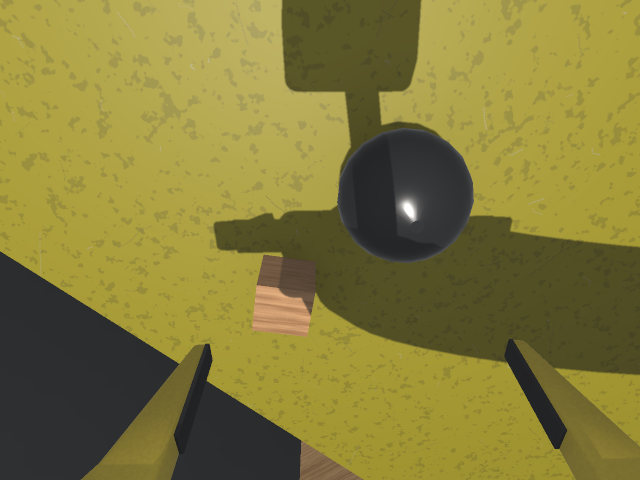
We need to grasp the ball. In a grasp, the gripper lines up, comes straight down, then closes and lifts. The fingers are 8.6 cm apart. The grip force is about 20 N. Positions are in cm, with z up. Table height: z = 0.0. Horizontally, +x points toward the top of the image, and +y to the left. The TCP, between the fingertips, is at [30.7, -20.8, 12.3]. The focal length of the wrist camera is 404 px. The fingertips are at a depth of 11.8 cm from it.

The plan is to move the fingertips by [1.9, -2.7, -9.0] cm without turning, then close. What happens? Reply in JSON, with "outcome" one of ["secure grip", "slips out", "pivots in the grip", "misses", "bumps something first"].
{"outcome": "secure grip"}

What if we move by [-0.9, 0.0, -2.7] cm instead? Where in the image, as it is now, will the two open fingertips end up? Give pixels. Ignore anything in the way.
[232, 316] and [469, 312]

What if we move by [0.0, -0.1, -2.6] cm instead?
[232, 297] and [479, 294]

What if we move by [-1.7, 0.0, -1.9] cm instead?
[230, 348] and [472, 344]

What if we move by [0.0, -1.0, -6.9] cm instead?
[269, 238] and [464, 235]
